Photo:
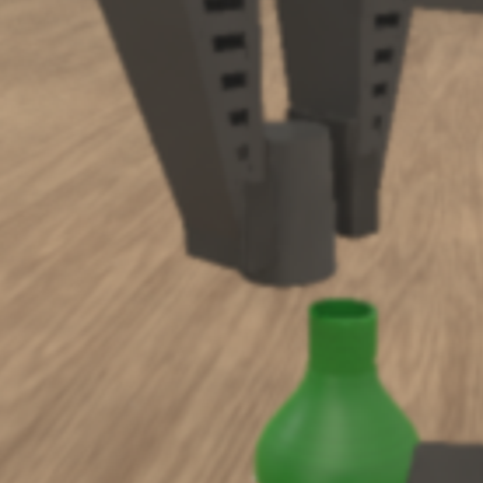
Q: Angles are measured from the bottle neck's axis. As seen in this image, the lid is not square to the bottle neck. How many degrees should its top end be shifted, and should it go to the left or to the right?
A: 4 degrees, to the right
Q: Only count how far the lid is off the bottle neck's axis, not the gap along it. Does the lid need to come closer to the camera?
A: Yes.
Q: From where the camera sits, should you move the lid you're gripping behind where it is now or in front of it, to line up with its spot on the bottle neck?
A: In front
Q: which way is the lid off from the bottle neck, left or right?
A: left
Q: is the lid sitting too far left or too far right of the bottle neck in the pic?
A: too far left
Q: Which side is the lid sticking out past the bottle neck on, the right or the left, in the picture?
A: left
